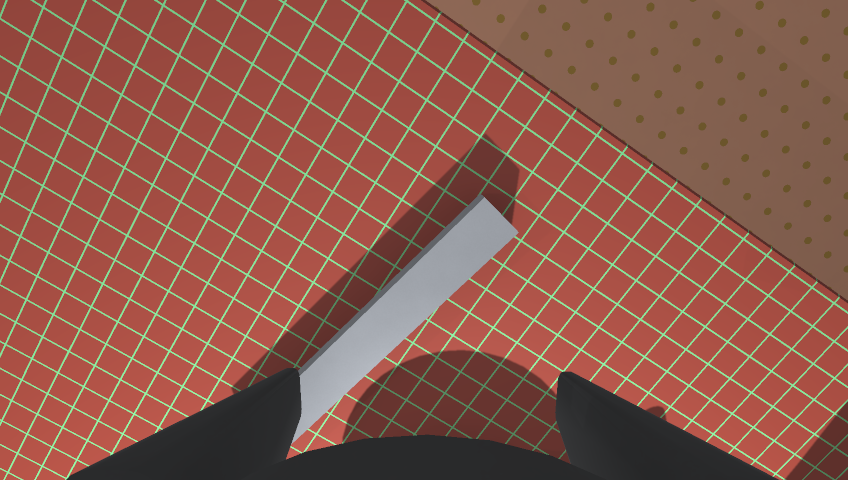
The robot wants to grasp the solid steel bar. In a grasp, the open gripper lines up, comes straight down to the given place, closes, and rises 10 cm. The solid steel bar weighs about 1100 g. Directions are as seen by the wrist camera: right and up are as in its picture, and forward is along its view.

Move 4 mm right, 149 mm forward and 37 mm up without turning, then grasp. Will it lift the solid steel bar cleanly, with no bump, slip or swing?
No

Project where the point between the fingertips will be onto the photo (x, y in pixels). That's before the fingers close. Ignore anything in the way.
(432, 242)
